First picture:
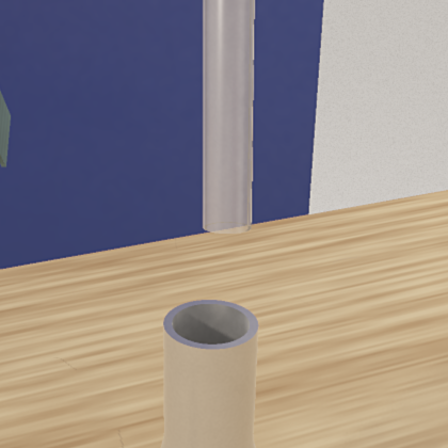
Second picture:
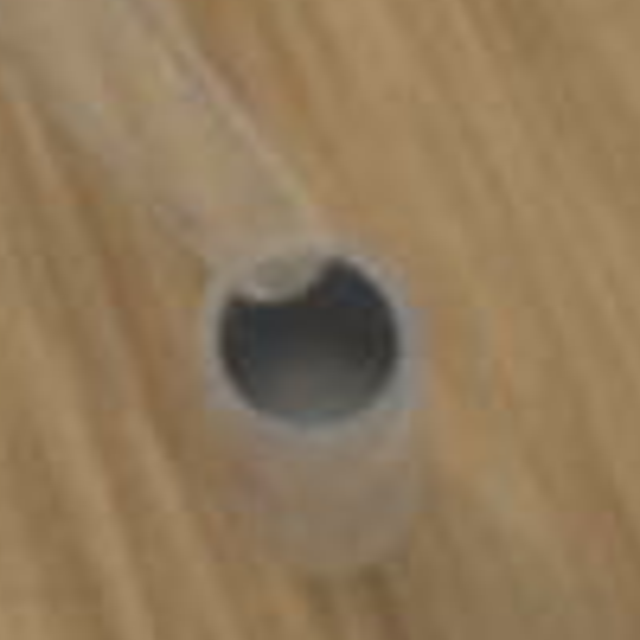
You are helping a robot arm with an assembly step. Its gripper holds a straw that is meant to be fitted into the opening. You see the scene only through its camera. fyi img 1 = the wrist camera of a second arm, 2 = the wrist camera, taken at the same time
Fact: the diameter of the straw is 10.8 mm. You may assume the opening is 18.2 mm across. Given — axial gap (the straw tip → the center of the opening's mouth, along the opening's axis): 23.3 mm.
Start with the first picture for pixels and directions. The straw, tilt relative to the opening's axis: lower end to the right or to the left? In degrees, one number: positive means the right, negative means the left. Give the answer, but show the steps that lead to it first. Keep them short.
Lower end at (227, 227)
30 mm back along its center line: (228, 93)
If it were straight, that would be at (230, 98)
The difference has a component of 2.6 px to the left
At about 4.69 px/mm, that's 2.6 / 4.69 = 0.6 mm
Its top leans asin(0.6 / 30) = 1° that way, so its lower end points to the right
=> 1
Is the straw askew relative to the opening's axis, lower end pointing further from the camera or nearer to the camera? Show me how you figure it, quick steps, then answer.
If it were straight, the straw would be seen about 65° from end-on
It's seen about 76° from end-on
Its top leans 76 - 65 = 11° further from the camera, so its lower end points nearer to the camera
=> nearer
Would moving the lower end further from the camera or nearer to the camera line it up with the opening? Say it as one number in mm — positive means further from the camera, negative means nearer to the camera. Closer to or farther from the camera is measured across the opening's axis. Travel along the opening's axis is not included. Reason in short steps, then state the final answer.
The first picture: lower end at (227, 227), opening at (210, 323)
The second picture: lower end at (270, 244), opening at (306, 338)
Let g be the gap along the axis, d the offset away from the first picture's camera, and s the offset to the right in the first picture
s ≈ 3.3 mm
In the first picture it looks 21.5 mm out along the axis: 0.85 g + 0.52 d = 21.5
In the second picture it looks -2.5 mm across the axis (right is positive): -0.99 d + 0.16 s = -2.5
Solving: g = 23.4 mm, d = 3.1 mm
=> -3.1
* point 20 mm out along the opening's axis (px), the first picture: (212, 246)
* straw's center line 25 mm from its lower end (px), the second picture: (202, 167)
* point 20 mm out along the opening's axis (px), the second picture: (302, 291)
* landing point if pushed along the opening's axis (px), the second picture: (278, 303)
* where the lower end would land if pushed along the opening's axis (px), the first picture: (224, 316)
